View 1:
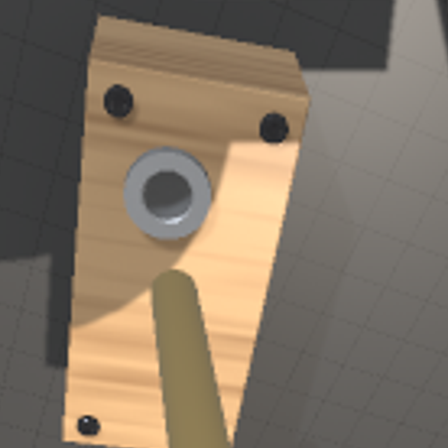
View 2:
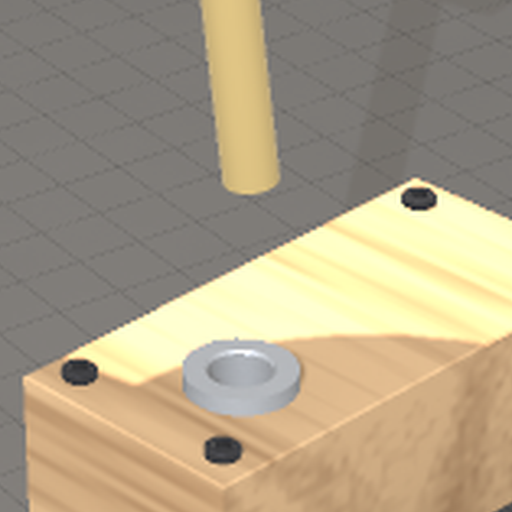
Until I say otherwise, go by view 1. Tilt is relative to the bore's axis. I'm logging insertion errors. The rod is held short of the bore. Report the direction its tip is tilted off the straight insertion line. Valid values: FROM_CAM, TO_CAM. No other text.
FROM_CAM
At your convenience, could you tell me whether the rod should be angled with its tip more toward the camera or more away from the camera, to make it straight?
Toward
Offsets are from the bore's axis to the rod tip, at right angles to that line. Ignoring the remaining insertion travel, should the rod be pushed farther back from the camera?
No.
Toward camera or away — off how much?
4 mm away from the camera.
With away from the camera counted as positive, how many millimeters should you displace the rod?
-4 mm
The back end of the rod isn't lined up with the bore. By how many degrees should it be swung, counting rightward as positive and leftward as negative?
-4°
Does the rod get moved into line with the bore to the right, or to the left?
left
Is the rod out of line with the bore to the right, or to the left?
right
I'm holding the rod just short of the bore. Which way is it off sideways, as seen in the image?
Right.
